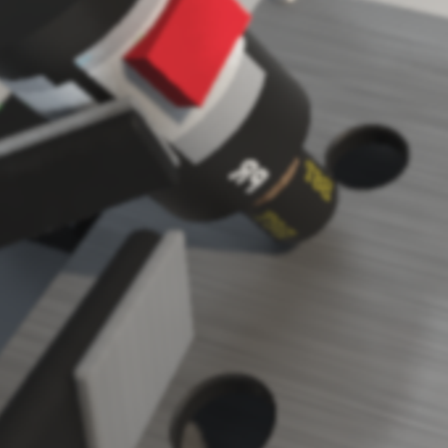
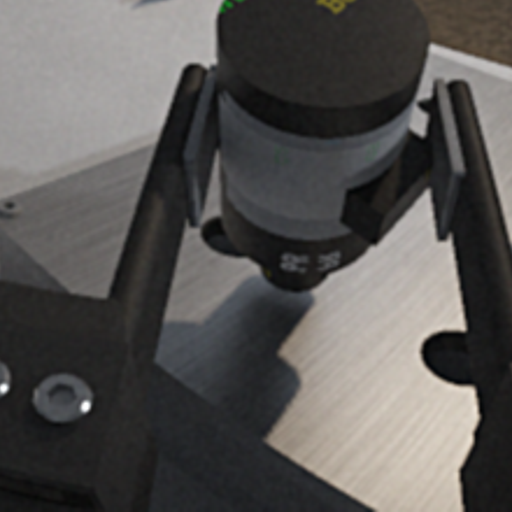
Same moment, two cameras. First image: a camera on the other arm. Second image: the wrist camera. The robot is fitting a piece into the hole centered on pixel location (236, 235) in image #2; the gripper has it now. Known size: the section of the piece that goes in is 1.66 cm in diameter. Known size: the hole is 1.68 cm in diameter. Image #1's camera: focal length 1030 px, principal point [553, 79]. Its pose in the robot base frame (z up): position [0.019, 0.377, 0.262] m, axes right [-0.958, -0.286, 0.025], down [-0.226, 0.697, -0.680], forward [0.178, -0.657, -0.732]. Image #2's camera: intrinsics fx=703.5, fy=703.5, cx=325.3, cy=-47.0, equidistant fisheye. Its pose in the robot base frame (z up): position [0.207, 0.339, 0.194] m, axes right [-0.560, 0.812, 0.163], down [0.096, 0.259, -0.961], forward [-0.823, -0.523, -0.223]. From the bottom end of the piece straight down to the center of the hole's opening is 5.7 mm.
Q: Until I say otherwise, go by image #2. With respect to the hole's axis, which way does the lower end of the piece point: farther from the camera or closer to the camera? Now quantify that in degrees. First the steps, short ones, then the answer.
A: If it were straight, the piece would be seen about 52° from end-on
It's seen about 29° from end-on
Its rear end leans 52 - 29 = 23° closer to the camera, so its lower end points farther from the camera
Answer: 23 degrees farther
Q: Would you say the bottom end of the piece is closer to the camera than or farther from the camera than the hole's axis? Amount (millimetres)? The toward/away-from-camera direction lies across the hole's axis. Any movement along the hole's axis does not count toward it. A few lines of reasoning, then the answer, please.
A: Image #2: lower end at [294, 262], hole at [236, 235]
Image #1: lower end at [304, 208], hole at [367, 156]
Let g be the gap along the axis, d the offset away from image #2's camera, and s the offset to the right in image #2
s ≈ 14.4 mm
In image #2 it looks -4.5 mm out along the axis: 0.8 g + 0.6 d - 0.03 s = -4.5
In image #1 it looks -13.8 mm across the axis (right is positive): 1.0 d + 0.04 s = -13.8
Solving: g = 5.7 mm, d = -14.4 mm
Answer: 14.4 mm closer
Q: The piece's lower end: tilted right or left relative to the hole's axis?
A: right
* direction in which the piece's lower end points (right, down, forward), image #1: [0.37, 0.58, 0.72]
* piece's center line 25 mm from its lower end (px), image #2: [302, 202]
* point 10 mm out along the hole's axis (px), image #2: [241, 202]
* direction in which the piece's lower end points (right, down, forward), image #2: [-0.09, 0.80, 0.59]
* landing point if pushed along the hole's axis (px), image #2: [291, 281]
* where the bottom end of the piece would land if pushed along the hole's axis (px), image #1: [308, 225]
